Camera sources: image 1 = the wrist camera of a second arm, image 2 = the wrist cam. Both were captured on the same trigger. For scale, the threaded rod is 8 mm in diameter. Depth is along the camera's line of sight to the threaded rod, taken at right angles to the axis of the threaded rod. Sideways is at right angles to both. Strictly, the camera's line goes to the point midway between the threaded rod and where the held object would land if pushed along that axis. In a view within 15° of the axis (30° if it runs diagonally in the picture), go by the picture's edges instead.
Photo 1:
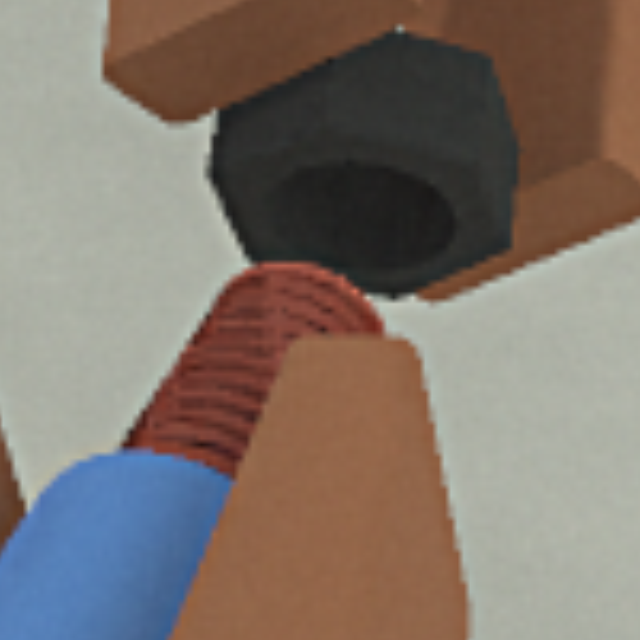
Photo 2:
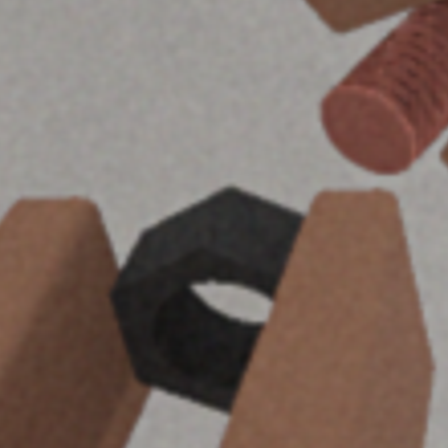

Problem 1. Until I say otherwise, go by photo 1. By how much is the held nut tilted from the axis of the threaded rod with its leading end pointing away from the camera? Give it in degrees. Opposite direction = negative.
+12
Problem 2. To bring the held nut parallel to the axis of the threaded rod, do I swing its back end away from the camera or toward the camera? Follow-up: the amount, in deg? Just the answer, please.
Away, 12 deg
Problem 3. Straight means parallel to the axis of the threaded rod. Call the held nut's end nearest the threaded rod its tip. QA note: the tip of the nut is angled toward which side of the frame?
Right
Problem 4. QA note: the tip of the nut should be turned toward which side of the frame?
Left
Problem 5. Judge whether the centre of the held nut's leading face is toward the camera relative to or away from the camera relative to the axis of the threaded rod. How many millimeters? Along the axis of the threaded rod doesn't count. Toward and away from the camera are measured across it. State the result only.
Away, 3.1 mm
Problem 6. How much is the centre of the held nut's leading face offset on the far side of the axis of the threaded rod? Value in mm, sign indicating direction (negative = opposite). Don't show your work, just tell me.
+3.1
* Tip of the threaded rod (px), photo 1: (304, 330)
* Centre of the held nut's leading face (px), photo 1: (361, 218)
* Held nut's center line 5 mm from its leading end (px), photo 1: (372, 137)
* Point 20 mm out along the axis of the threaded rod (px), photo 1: (440, 97)
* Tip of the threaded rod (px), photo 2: (365, 133)
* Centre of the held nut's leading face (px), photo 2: (254, 271)
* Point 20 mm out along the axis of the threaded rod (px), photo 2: (186, 314)
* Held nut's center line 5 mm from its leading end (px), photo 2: (234, 319)
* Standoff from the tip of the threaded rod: 12.5 mm
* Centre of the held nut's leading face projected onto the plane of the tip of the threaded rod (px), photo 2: (359, 163)
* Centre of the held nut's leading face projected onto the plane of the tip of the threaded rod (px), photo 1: (270, 372)
